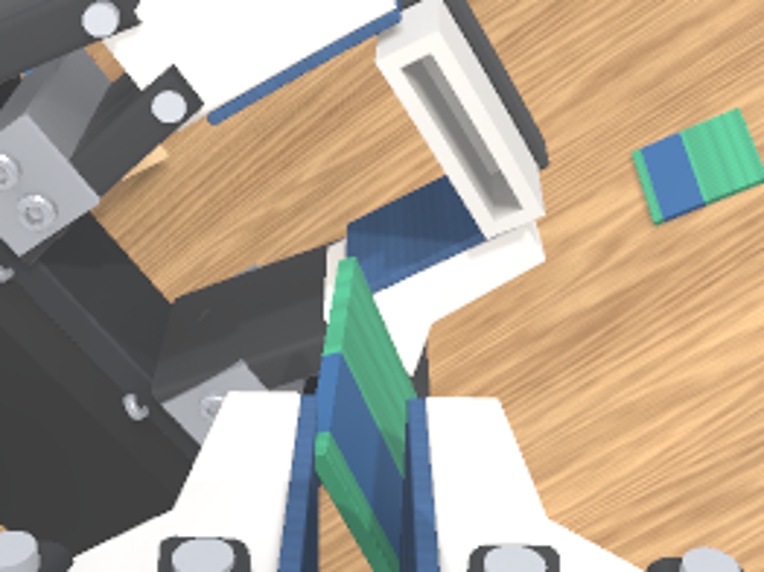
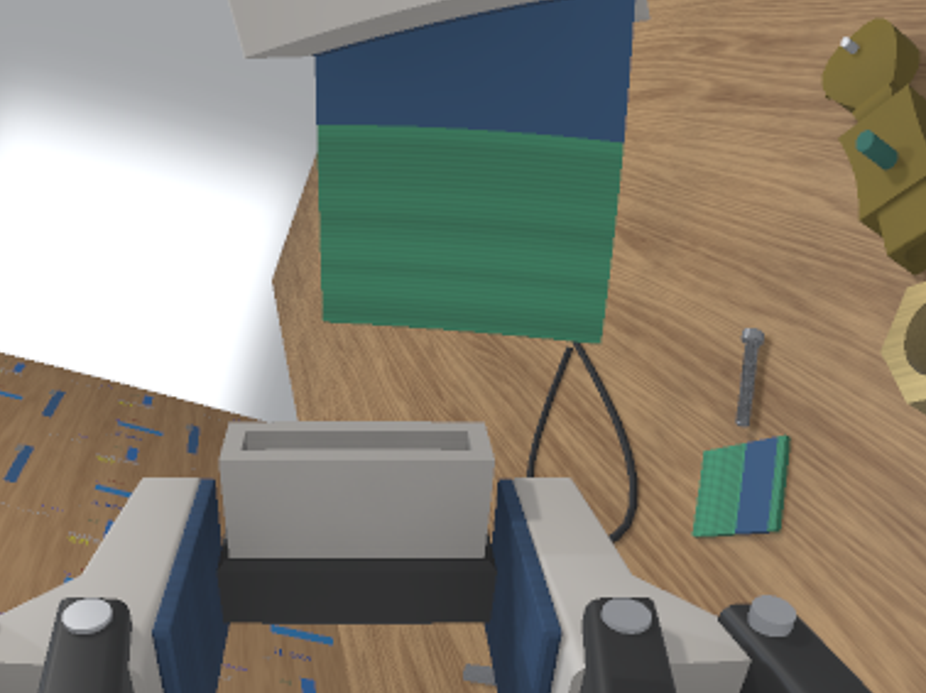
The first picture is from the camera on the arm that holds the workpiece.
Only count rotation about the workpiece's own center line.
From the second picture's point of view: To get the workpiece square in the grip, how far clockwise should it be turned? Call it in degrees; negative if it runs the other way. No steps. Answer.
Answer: 21
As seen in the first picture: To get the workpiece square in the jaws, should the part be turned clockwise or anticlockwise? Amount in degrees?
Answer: Clockwise, 21 degrees
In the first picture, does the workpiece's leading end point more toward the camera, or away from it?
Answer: Away
